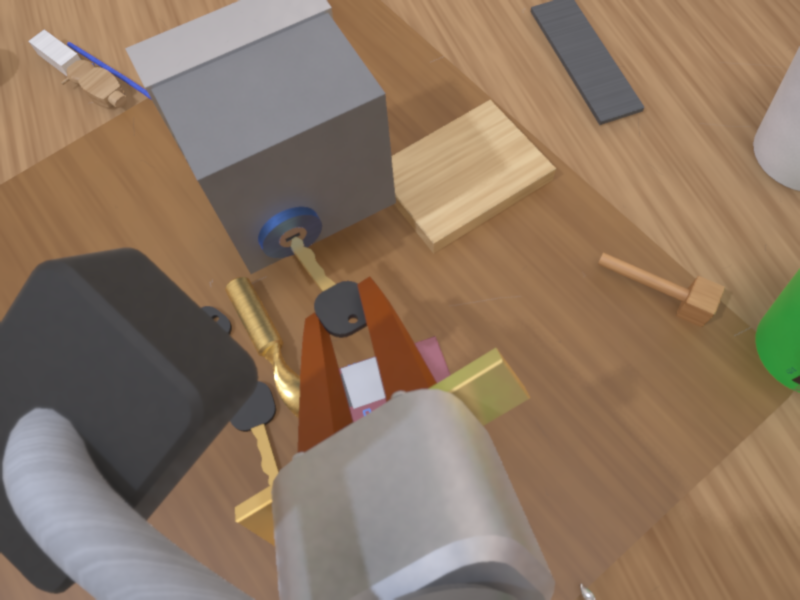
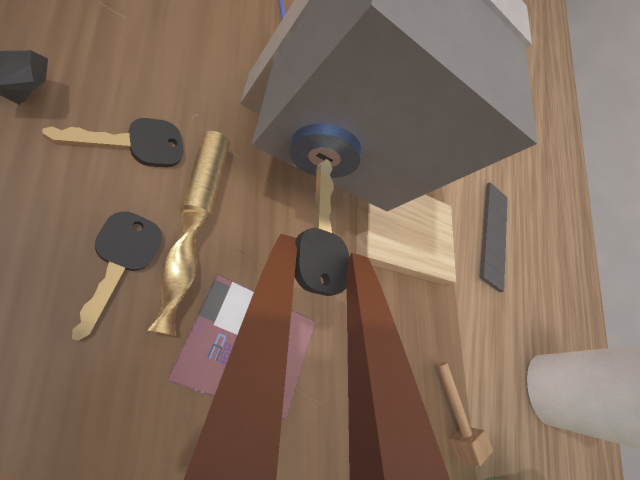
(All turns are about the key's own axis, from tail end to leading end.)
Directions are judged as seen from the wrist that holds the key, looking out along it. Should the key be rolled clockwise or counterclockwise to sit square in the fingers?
counterclockwise

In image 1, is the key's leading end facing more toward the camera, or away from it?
away
